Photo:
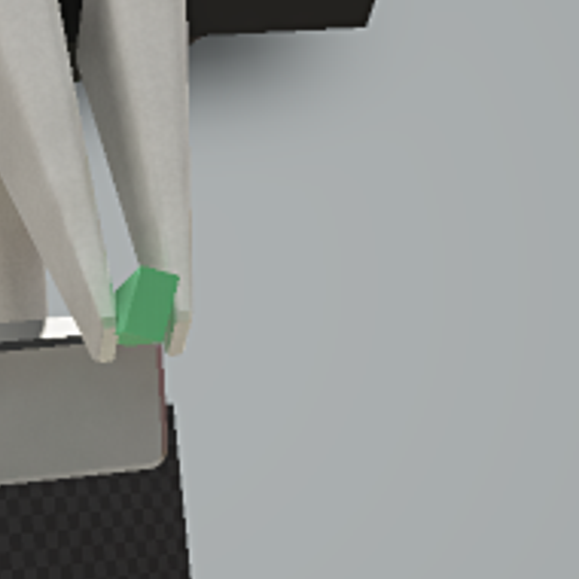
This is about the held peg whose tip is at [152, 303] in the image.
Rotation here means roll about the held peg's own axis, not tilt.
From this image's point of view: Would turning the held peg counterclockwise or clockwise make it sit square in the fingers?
counterclockwise

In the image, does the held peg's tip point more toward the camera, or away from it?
toward
